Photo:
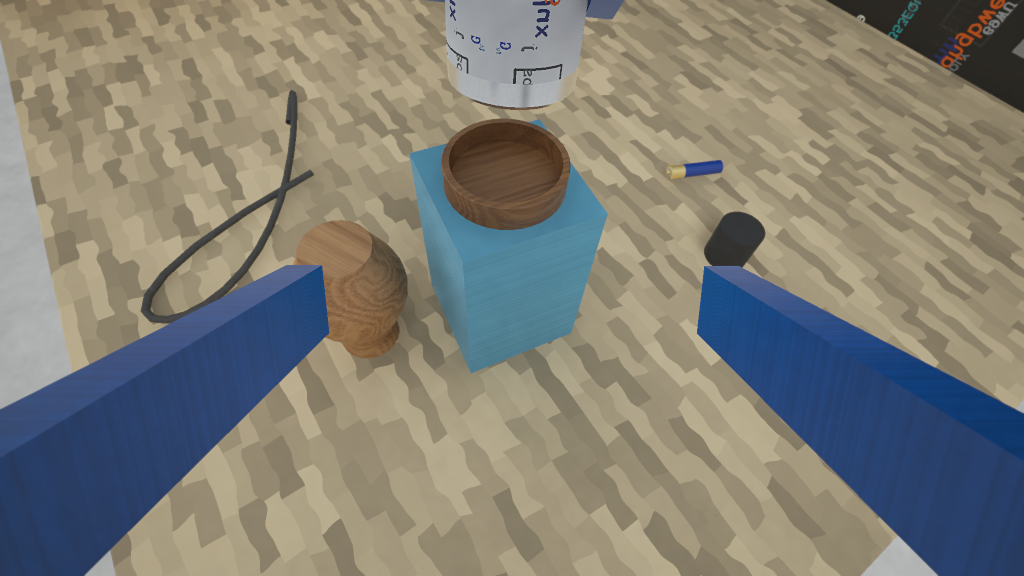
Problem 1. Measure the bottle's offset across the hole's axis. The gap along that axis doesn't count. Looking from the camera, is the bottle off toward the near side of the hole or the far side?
Far side

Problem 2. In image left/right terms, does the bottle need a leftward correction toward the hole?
Yes

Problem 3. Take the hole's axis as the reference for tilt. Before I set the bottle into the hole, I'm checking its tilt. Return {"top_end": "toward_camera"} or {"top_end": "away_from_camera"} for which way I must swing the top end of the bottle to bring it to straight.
{"top_end": "toward_camera"}

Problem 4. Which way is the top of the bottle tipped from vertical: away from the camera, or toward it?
away

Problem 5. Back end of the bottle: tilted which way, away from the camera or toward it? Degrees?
Away from the camera, 11°
